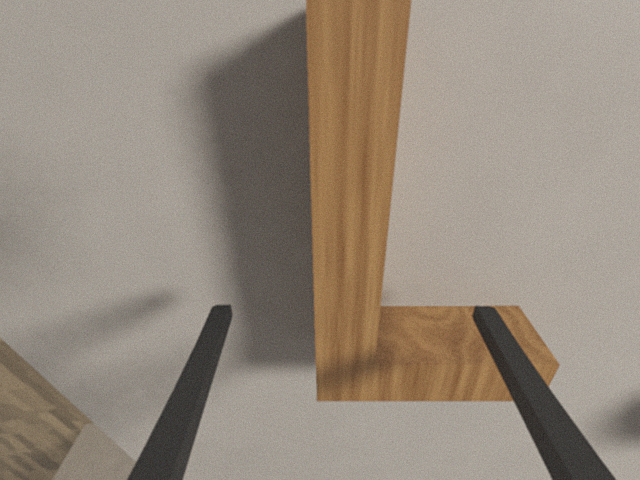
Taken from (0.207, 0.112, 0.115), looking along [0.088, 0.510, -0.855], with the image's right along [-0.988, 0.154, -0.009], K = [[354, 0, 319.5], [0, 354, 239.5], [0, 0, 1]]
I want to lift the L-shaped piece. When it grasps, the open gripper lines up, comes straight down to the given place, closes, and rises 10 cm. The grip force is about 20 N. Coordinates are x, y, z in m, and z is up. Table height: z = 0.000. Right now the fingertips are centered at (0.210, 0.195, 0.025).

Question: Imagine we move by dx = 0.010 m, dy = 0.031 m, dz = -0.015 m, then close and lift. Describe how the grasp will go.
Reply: A finger hits the L-shaped piece on the way in.
